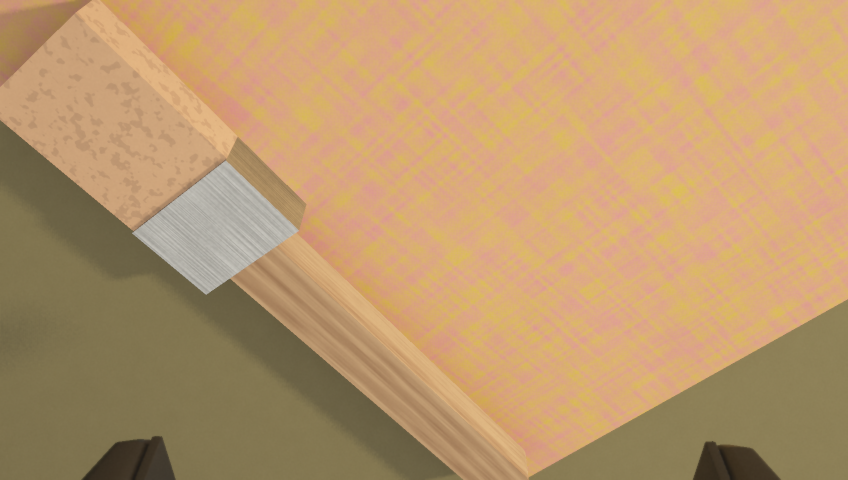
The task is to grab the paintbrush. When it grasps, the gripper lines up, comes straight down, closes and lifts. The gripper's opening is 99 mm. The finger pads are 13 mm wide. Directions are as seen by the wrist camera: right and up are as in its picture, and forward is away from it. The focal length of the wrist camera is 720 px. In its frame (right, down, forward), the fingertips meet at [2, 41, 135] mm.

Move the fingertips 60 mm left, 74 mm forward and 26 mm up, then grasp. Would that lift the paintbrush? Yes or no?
Yes

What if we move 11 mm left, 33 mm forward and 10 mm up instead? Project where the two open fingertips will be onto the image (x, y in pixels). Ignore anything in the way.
[170, 371] and [594, 374]

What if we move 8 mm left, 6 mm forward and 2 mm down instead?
[141, 461] and [646, 466]

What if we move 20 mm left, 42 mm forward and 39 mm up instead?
[151, 249] and [552, 251]

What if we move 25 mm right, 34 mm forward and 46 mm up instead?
[327, 219] and [749, 221]

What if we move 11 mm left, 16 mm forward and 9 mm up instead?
[142, 390] and [614, 394]

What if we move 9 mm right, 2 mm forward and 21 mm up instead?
[218, 345] and [737, 349]
